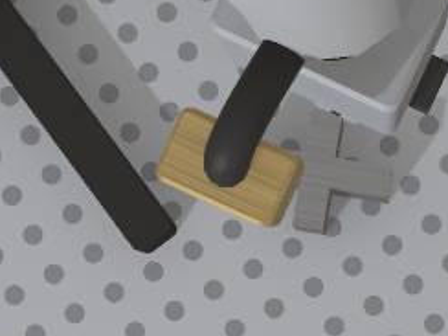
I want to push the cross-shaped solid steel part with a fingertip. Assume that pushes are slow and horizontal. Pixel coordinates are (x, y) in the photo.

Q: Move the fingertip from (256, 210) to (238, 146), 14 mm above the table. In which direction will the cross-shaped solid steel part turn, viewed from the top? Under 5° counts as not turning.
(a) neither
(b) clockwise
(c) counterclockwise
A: b
